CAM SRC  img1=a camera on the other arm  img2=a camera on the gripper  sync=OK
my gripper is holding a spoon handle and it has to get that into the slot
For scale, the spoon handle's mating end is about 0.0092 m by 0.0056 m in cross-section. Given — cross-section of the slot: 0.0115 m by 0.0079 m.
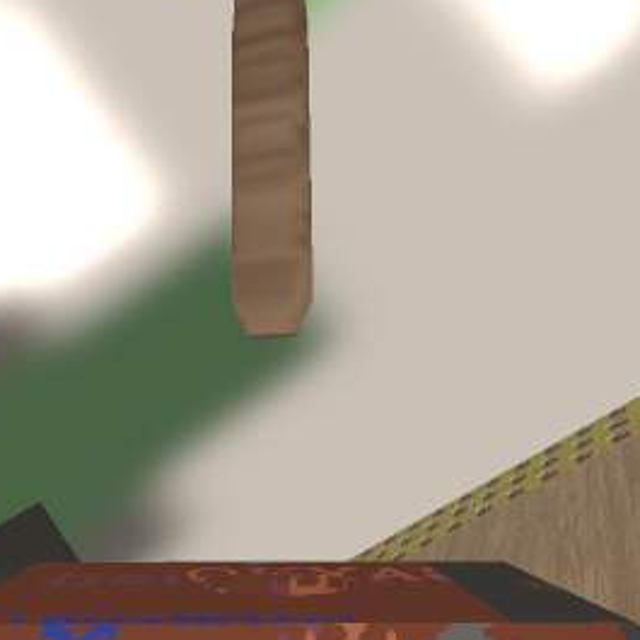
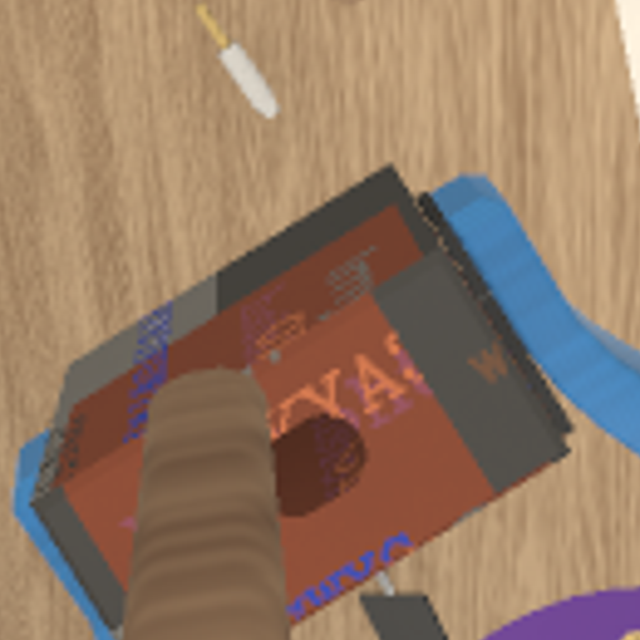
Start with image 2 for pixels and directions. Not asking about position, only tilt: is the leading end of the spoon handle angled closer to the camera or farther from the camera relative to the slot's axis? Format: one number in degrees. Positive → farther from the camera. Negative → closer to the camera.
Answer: 0

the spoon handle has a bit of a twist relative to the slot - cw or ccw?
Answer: cw

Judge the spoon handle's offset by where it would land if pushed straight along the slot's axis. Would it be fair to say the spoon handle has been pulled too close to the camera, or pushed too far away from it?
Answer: pulled

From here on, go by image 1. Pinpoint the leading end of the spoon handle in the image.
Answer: (272, 336)

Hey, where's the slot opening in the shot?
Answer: (277, 583)

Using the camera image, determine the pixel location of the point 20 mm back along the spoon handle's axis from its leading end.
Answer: (270, 163)

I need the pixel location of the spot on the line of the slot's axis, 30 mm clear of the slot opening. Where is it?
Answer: (275, 209)

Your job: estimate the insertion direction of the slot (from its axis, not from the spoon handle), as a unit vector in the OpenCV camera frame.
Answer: [0.00, 0.99, -0.15]

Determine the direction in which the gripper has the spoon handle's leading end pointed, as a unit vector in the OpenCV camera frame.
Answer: [0.01, 0.99, -0.15]

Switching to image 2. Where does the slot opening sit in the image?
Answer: (309, 465)

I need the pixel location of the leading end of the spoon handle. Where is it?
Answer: (207, 391)

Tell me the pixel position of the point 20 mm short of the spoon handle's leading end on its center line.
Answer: (207, 513)

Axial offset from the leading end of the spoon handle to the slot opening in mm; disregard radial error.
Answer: 22.3 mm

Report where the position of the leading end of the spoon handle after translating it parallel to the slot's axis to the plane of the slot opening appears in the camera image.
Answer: (207, 299)

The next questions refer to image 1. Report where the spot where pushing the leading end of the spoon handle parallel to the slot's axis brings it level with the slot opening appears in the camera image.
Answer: (273, 546)
